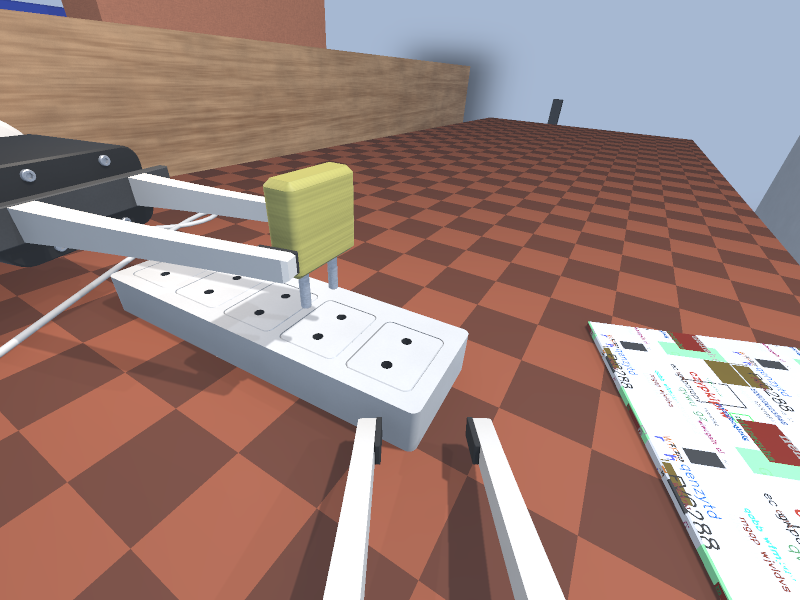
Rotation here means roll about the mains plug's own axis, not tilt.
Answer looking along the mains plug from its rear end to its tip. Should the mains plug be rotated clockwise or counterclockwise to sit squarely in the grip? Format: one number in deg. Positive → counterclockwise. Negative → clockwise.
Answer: 12
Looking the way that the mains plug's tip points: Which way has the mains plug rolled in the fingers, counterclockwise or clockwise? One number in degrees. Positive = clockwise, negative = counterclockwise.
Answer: 12
